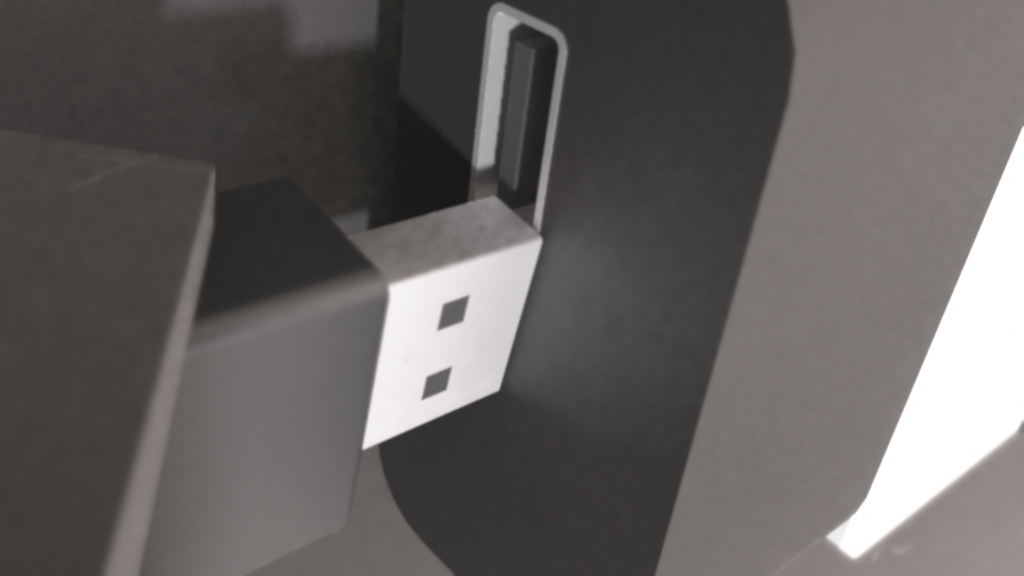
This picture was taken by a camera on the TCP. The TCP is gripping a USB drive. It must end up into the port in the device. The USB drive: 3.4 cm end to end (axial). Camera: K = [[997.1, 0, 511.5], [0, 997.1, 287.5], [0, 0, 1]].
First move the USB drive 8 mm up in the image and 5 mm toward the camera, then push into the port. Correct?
No. Turn the USB drive 8 deg counterclockwise, as seen from its rear end. Then make that move, and guide it straight in.
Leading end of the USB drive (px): [498, 296]
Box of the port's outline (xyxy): [472, 9, 561, 258]
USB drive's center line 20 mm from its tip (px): [176, 412]
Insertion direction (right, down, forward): [0.75, -0.27, 0.60]
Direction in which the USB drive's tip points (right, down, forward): [0.75, -0.27, 0.60]
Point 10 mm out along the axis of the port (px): [357, 175]
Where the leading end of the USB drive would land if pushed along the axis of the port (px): [500, 295]
